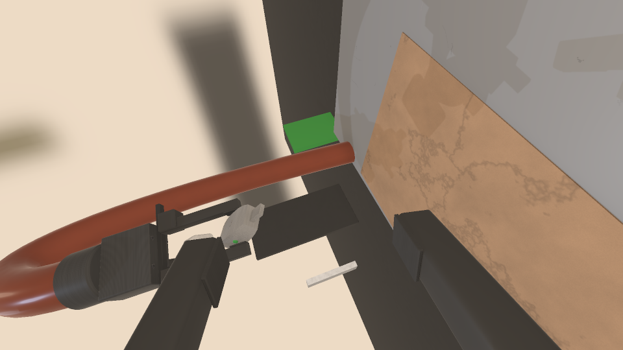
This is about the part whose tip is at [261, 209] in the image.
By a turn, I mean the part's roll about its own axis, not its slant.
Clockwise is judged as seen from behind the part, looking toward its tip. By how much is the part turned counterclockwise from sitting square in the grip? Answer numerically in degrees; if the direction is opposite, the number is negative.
26
